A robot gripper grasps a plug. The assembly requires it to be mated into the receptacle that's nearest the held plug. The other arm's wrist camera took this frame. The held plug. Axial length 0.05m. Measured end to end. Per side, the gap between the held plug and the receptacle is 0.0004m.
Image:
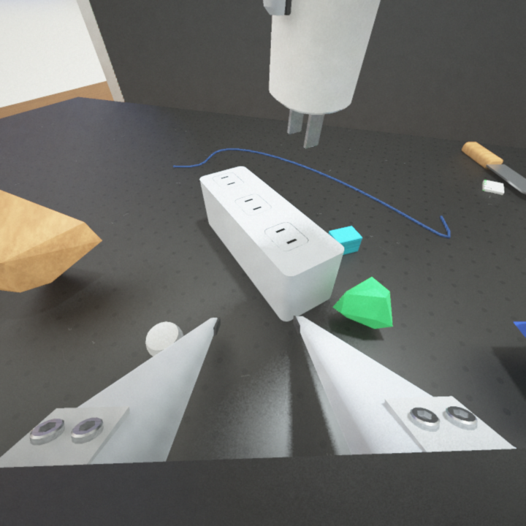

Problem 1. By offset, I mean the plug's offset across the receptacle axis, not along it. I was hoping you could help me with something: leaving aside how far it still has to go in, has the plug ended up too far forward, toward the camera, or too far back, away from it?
forward
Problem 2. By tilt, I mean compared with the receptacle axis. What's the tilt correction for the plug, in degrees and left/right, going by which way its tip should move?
4° right
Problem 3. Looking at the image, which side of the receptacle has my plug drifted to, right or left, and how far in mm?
Right, 4.5 mm
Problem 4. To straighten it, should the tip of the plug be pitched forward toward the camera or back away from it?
The tip should be pitched forward toward the camera.
